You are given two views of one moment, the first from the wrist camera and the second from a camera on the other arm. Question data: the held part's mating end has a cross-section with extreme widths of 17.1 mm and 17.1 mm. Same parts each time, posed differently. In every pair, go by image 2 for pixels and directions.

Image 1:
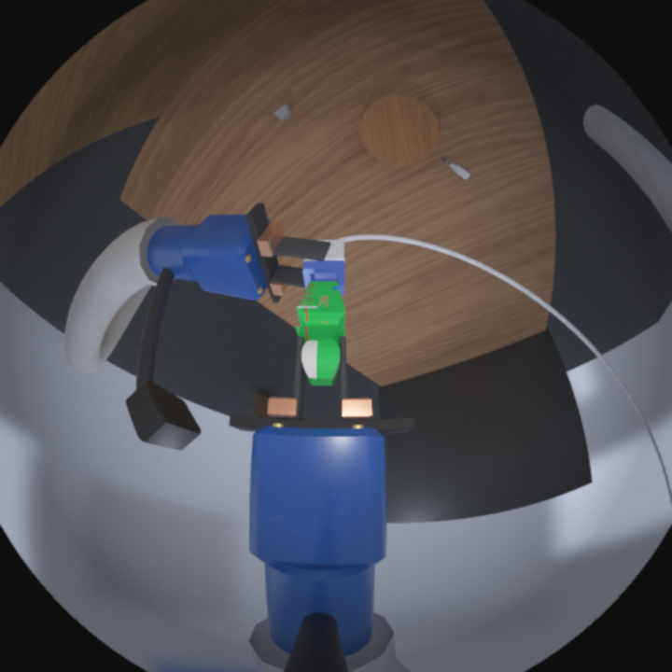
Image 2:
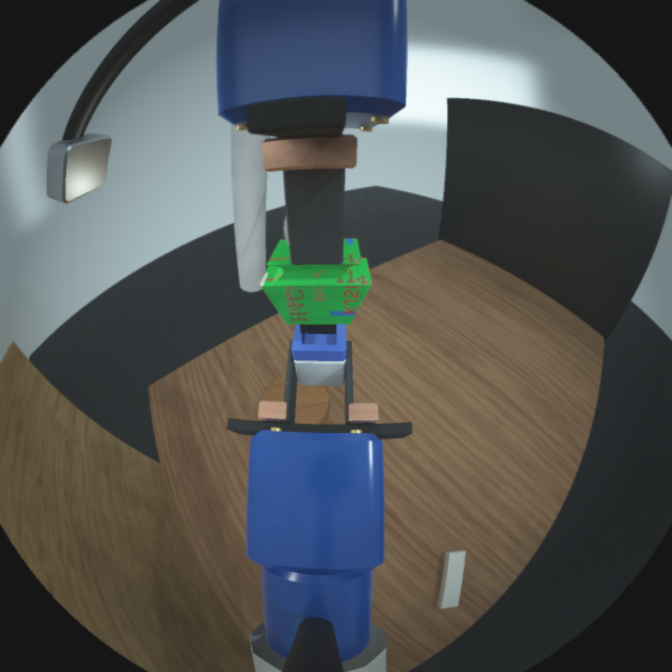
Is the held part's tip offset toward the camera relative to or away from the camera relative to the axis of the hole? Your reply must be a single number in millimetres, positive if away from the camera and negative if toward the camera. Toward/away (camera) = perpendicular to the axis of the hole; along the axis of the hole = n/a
0
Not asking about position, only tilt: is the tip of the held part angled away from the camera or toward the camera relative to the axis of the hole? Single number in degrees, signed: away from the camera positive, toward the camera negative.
0
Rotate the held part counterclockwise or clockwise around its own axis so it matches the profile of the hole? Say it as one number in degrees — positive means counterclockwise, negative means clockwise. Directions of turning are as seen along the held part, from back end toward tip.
0
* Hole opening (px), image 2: (320, 331)
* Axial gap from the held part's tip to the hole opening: 6 mm

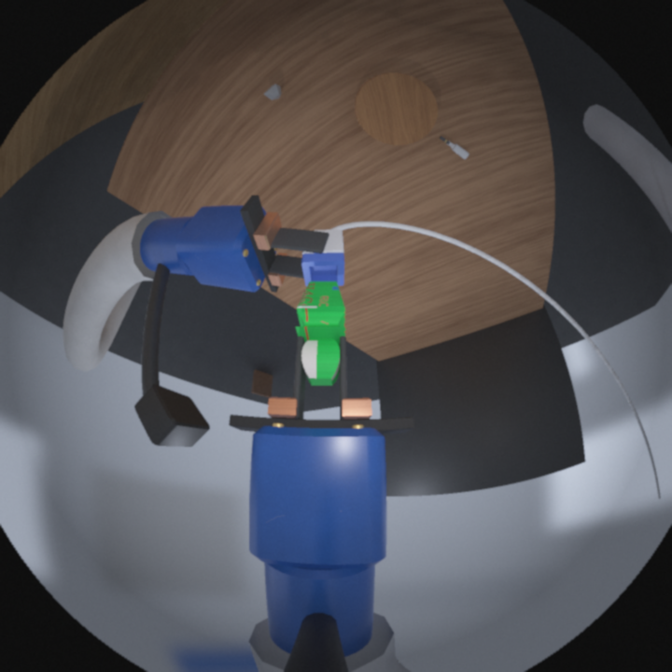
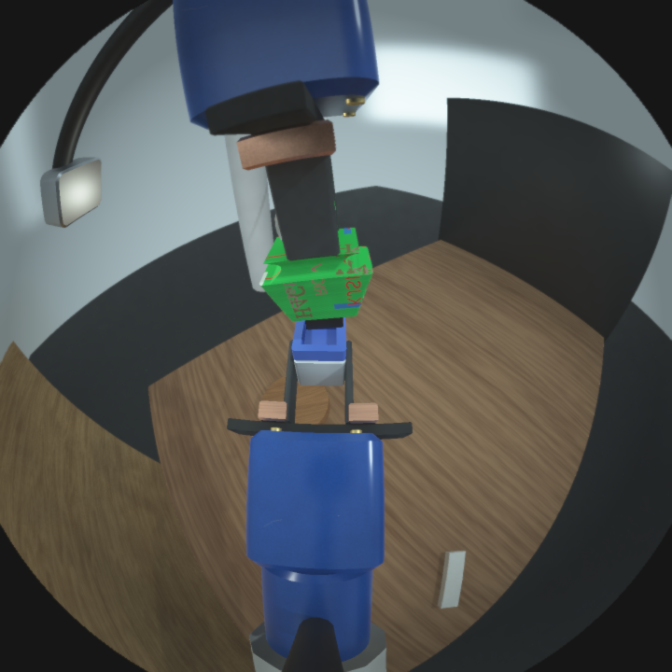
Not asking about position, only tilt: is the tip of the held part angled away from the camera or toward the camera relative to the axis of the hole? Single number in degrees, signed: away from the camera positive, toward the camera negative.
+1
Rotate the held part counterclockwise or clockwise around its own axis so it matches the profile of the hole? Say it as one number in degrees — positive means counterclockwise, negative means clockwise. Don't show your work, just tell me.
0
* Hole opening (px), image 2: (320, 331)
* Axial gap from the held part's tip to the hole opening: 10 mm

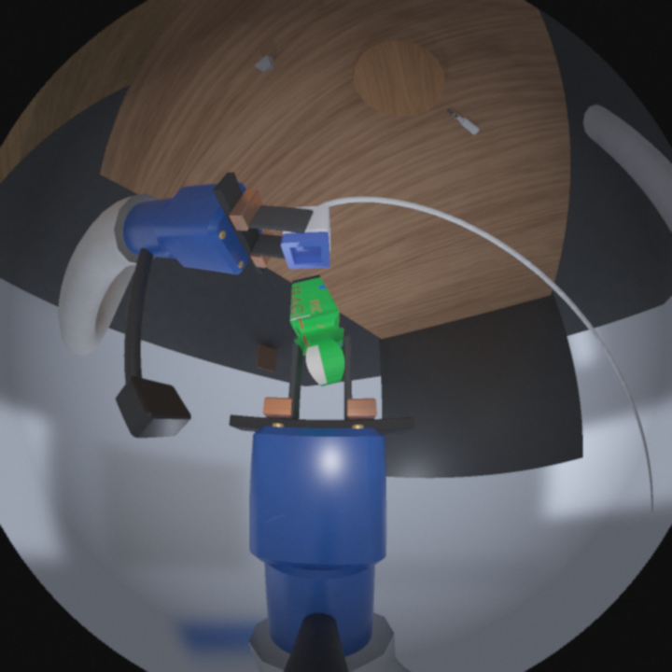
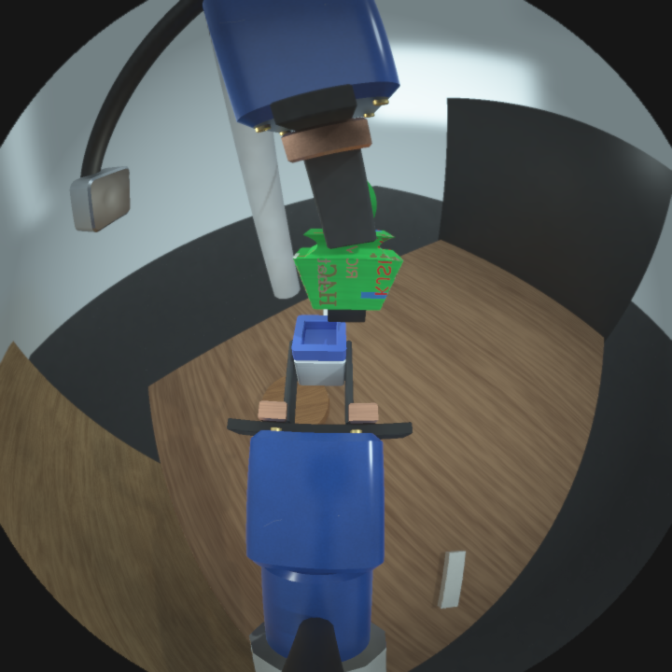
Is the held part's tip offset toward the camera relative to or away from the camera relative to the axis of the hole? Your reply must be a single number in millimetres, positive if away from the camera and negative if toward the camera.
-1
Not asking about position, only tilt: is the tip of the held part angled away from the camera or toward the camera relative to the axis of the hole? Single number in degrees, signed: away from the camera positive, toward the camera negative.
-14
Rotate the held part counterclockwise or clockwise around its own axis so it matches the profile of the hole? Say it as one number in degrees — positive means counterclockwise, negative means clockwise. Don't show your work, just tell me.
+1
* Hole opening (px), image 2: (320, 331)
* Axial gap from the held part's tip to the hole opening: 12 mm
